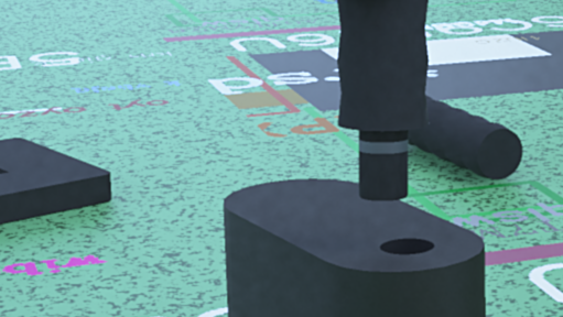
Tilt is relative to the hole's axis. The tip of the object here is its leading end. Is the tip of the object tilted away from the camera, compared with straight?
No
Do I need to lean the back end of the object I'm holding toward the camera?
Yes.
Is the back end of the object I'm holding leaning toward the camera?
No.
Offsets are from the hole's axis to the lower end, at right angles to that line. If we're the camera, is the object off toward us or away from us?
away from us
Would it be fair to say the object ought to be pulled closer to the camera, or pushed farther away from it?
pulled
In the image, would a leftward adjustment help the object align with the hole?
No
